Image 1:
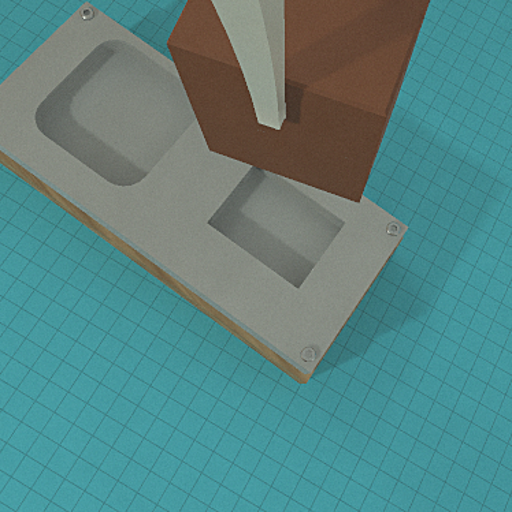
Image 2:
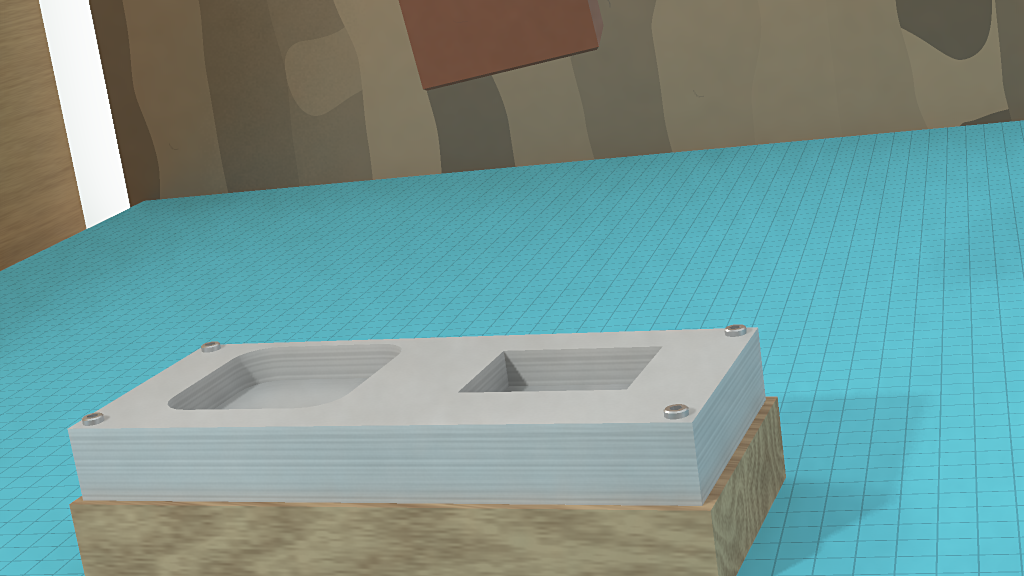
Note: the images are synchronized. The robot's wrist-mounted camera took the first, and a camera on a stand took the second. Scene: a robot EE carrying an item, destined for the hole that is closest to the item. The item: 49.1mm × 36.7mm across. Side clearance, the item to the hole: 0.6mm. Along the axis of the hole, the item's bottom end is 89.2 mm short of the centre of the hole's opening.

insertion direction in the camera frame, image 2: [0.14, 0.96, 0.25]
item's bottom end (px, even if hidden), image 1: [304, 125]
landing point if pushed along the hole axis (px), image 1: [280, 206]
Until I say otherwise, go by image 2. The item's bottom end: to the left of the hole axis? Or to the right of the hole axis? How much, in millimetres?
0.6 mm left
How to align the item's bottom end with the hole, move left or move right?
right
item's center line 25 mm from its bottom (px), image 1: [304, 88]
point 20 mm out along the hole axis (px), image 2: [552, 302]
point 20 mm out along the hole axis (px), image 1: [281, 210]
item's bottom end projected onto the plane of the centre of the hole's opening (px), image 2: [558, 361]
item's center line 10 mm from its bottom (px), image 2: [507, 24]
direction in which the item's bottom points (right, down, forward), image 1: [0.00, 0.28, 0.96]
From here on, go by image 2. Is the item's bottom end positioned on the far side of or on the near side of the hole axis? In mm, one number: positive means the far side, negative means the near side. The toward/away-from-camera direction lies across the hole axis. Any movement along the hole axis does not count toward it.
+7.8
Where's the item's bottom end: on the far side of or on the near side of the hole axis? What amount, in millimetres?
7.8 mm to the far side
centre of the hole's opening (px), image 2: [561, 369]
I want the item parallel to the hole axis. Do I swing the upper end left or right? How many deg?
6 degrees right
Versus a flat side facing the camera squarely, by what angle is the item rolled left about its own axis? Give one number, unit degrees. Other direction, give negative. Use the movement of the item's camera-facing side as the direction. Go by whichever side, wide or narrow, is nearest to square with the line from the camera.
+7
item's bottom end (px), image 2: [516, 59]
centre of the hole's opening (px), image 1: [277, 222]
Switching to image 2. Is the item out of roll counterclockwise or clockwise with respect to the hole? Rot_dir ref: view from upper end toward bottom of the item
counterclockwise
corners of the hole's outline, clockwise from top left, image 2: [457, 392], [503, 350], [662, 346], [626, 389]
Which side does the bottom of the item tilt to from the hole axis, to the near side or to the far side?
far side
